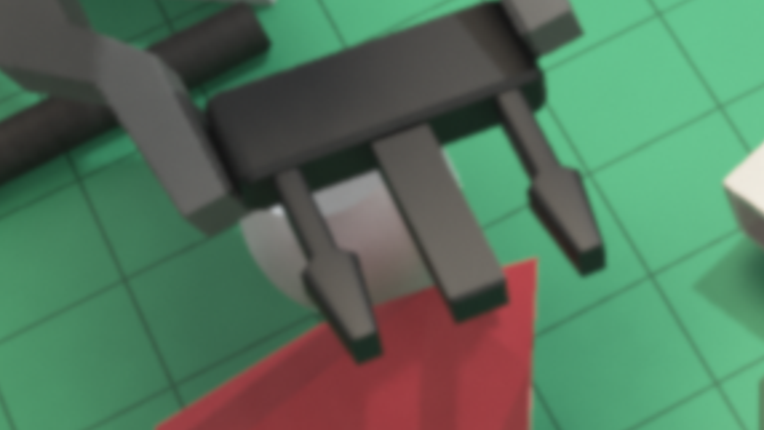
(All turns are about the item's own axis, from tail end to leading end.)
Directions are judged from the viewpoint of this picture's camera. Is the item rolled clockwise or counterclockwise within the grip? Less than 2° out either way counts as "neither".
clockwise

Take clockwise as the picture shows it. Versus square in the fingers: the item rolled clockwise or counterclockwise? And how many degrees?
clockwise, 15°

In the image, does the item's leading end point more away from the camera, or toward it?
toward

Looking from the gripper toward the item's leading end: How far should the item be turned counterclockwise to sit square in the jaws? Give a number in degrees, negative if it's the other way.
-15

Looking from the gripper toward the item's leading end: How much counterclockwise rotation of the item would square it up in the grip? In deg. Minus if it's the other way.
-15
